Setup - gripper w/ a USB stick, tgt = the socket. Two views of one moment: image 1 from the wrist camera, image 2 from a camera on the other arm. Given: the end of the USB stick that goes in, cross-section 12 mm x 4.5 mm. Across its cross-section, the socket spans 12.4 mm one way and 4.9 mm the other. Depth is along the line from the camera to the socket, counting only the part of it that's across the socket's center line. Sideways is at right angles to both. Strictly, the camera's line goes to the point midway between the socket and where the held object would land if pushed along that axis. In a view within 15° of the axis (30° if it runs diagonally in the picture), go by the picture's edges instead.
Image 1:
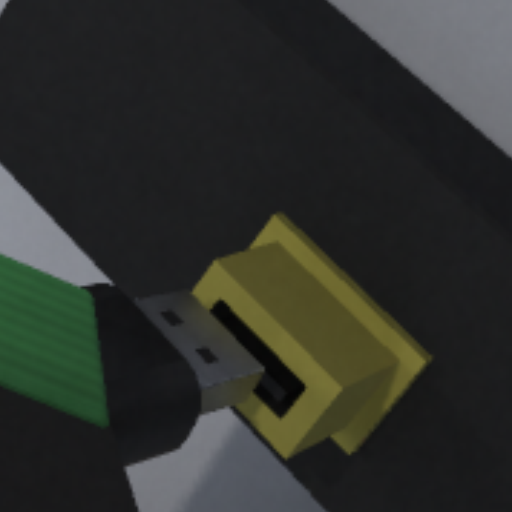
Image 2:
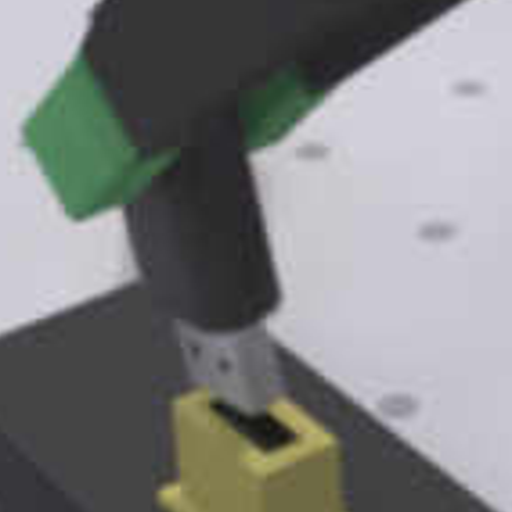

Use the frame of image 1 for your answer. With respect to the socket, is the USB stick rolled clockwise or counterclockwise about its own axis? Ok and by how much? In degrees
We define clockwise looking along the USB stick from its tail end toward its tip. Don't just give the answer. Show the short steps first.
Across its tip, its midline runs from (177, 302) to (257, 386)
Matched to the socket, that would run from (179, 299) to (255, 389)
So it's rolled about 4° counterclockwise
Final answer: counterclockwise, 4 deg
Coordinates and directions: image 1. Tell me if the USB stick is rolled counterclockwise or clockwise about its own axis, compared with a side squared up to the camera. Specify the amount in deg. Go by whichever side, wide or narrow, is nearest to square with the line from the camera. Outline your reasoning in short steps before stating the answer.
Across its tip, its midline runs from (177, 302) to (257, 386)
Square to the camera, that would run from (199, 284) to (234, 403)
So it's rolled about 36° counterclockwise
Final answer: counterclockwise, 36 deg
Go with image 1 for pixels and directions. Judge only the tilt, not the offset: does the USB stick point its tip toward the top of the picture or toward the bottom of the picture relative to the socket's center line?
down
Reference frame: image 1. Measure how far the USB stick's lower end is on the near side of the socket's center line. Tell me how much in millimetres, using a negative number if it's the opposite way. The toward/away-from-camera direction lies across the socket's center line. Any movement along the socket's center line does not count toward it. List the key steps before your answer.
Image 1: tip at (216, 343), socket at (249, 358)
Image 2: tip at (237, 391), socket at (253, 421)
Let g be the gap along the axis, d the offset away from image 1's camera, and s the offset downward in image 1
s ≈ -2.5 mm
In image 1 it looks 2.5 mm out along the axis: 0.54 g + 0.84 d + 0.01 s = 2.5
In image 2 it looks 3.5 mm out along the axis: 0.81 g - 0.05 d - 0.59 s = 3.5
Solving: g = 2.6 mm, d = 1.3 mm
Final answer: -1.3
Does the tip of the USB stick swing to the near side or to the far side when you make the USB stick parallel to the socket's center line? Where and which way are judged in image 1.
far side
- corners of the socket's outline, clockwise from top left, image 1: (219, 296), (307, 386), (280, 420), (194, 330)
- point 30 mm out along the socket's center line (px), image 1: (77, 429)
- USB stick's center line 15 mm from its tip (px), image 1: (115, 370)
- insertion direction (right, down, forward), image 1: [0.63, 0.00, 0.78]
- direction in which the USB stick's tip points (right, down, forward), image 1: [0.74, 0.00, 0.68]
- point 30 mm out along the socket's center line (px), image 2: (233, 189)
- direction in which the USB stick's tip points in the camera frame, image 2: [0.16, 0.84, 0.52]
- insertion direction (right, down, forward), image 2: [0.02, 0.83, 0.56]
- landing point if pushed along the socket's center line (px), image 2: (239, 410)
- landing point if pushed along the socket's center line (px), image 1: (229, 338)
